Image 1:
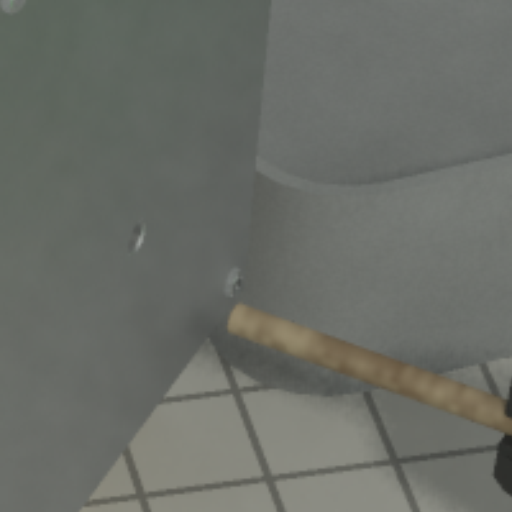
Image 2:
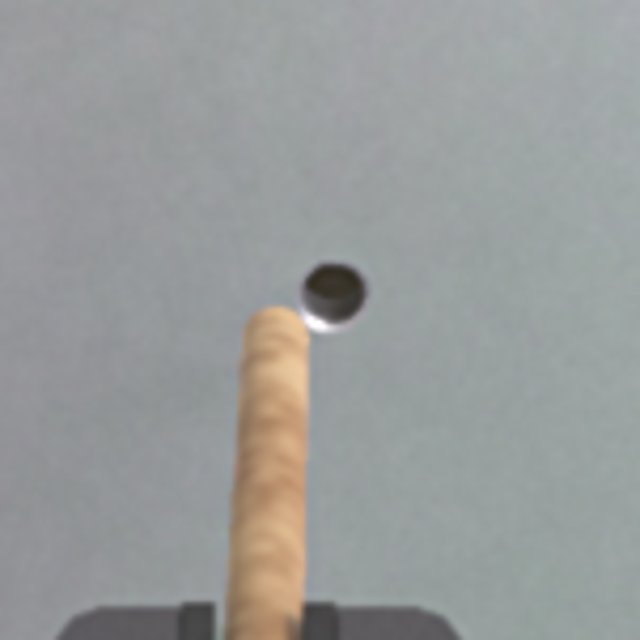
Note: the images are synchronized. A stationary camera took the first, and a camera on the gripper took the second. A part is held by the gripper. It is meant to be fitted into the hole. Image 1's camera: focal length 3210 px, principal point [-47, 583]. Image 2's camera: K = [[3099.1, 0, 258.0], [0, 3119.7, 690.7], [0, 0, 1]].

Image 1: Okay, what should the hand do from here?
Move the part 5 mm toward the top of the picture and 1 mm away from the viewer. Then guide it straight in.
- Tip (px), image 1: [232, 317]
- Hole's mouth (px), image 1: [136, 237]
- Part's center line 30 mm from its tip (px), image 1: [453, 397]
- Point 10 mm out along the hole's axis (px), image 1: [207, 262]
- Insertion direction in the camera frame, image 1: [-0.88, -0.35, 0.33]
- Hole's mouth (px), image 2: [333, 296]
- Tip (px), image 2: [275, 336]
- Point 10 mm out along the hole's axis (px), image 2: [335, 358]
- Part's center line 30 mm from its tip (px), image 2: [265, 573]
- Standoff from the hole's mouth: 16 mm
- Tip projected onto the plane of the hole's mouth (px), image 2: [275, 238]
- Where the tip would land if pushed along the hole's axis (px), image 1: [120, 277]
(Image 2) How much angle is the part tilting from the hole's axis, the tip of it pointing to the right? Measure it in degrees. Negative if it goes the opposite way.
1
